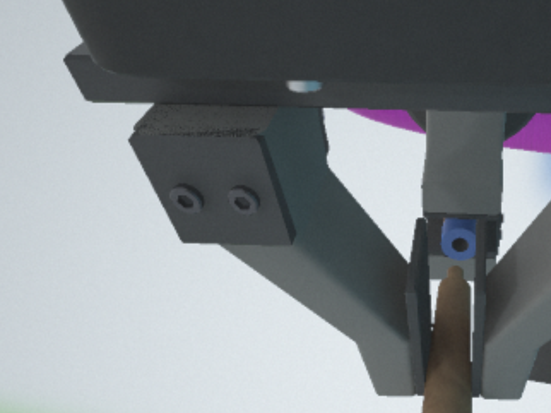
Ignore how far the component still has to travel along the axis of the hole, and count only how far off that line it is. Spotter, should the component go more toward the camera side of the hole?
No
